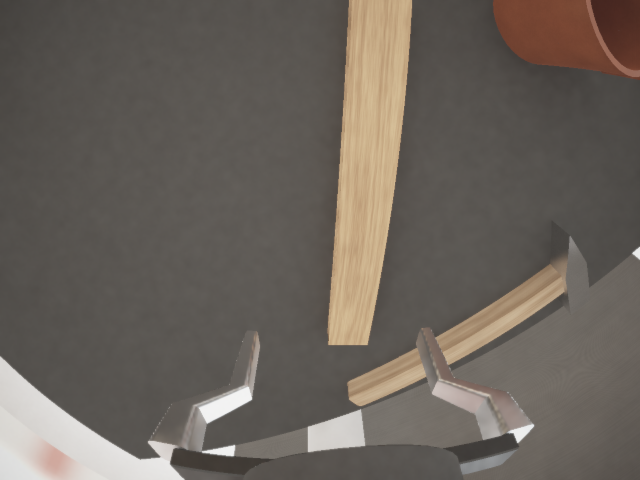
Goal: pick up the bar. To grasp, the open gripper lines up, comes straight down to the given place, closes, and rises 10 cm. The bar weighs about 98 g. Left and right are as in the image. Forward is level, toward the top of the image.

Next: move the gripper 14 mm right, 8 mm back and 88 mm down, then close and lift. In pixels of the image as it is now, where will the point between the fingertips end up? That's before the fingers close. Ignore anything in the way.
(351, 242)

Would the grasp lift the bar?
No

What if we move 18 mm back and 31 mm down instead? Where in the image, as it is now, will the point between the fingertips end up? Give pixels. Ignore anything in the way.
(334, 319)

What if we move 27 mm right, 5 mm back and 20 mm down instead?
(397, 311)

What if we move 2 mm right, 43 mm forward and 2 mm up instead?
(352, 242)

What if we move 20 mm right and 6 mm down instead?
(388, 327)
